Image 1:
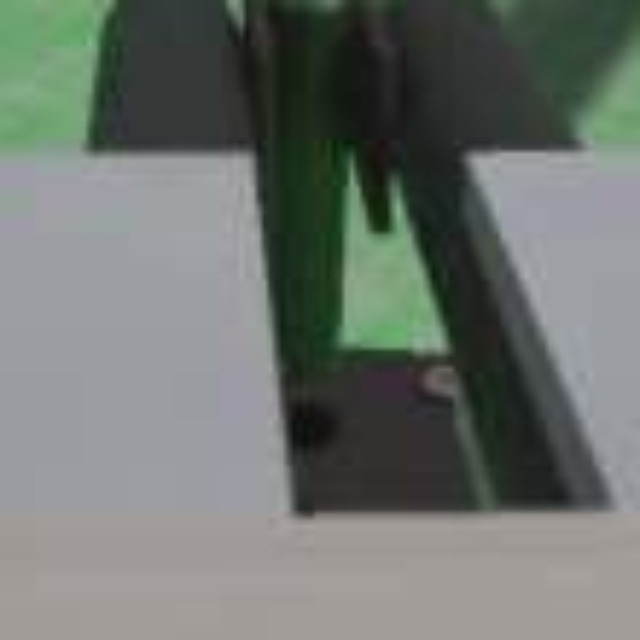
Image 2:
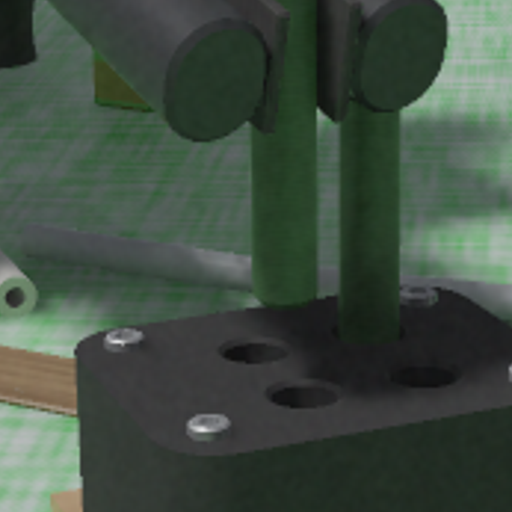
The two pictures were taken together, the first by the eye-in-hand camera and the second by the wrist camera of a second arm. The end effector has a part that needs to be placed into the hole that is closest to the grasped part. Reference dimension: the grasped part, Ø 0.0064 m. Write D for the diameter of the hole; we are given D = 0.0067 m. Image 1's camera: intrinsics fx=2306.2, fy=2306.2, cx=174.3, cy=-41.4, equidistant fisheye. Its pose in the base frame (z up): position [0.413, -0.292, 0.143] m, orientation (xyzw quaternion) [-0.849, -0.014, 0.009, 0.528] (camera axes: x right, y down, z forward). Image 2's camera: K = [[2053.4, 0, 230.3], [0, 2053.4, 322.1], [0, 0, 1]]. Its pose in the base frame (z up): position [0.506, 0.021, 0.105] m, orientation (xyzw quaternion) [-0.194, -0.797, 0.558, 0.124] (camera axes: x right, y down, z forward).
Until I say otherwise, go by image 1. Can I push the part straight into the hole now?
Not yet. Shift the part 4 mm away from the camera. Then slide it straight in.
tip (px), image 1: (298, 368)
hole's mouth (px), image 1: (295, 422)
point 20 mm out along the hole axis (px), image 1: (302, 214)
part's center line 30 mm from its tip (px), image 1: (309, 25)
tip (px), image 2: (285, 301)
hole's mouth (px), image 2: (304, 393)
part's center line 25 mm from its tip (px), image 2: (282, 52)
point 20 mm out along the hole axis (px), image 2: (302, 198)
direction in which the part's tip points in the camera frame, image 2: [0.02, 0.94, 0.35]
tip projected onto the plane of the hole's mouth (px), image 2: (286, 380)
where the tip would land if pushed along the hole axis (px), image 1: (294, 452)

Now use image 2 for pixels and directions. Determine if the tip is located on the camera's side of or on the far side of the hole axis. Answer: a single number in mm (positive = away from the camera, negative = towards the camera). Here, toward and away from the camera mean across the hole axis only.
3

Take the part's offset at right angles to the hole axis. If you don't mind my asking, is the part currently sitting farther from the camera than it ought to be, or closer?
farther
